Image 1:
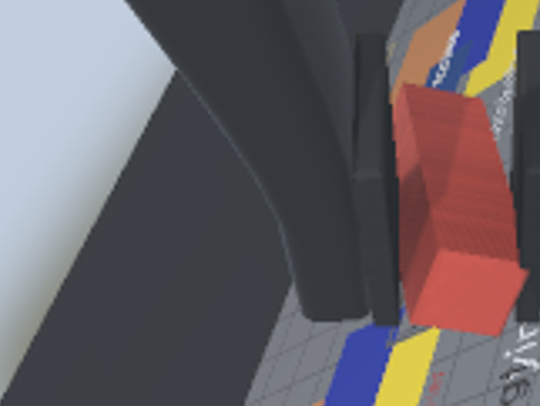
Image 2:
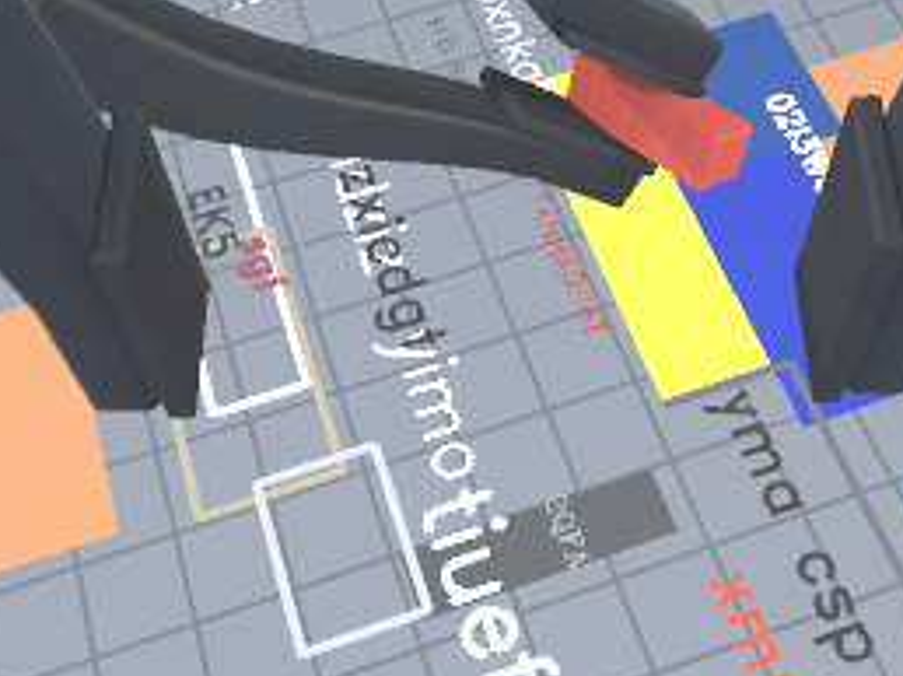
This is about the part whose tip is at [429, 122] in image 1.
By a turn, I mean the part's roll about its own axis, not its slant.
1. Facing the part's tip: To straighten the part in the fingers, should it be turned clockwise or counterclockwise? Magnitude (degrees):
Clockwise, 19°
